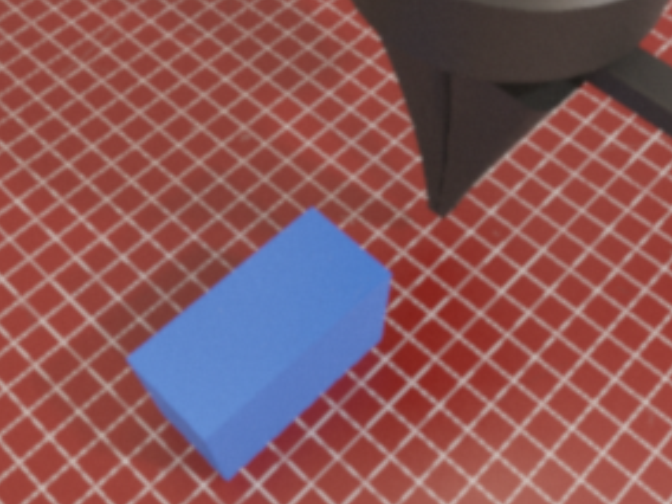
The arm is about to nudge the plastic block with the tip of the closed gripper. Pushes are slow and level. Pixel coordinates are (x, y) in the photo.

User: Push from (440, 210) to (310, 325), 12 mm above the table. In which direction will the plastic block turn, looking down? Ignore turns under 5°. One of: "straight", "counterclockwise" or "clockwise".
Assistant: straight
